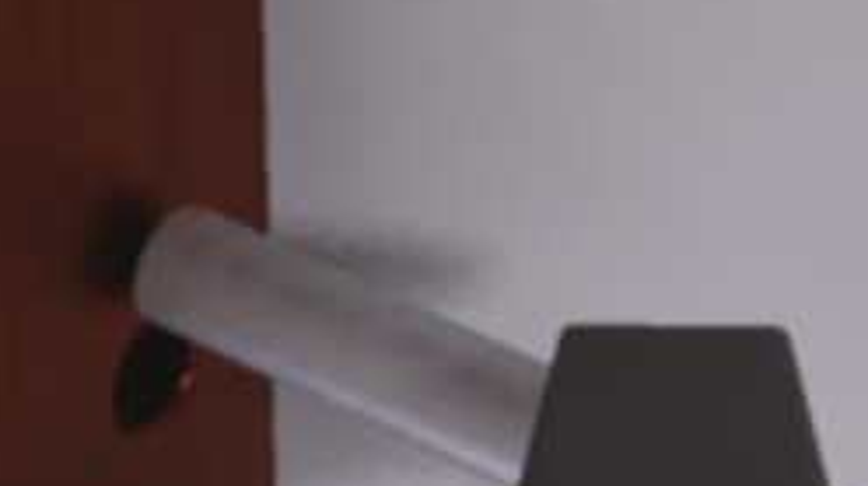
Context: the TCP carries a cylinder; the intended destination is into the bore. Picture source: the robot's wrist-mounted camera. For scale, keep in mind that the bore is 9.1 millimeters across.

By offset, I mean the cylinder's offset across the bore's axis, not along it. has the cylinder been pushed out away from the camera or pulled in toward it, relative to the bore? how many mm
pulled in toward the camera, 6.7 mm

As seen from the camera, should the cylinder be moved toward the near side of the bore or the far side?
far

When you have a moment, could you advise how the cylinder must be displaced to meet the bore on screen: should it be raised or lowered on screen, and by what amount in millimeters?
Lowered, 7.7 mm

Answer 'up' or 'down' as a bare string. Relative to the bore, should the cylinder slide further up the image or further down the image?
down

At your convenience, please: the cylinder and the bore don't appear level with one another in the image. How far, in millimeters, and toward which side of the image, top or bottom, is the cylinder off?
Toward the top, 7.7 mm

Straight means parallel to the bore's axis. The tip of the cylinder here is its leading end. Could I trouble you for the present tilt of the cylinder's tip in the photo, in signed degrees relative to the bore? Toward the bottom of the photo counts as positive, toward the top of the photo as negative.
-4.1°

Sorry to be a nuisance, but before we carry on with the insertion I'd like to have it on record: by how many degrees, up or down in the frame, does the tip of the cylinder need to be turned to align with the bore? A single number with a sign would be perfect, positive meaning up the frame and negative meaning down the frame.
-4.1°

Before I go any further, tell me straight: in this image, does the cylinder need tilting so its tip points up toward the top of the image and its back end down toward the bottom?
No

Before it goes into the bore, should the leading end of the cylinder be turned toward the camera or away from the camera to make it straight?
away

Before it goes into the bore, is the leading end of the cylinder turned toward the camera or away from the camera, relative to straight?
toward
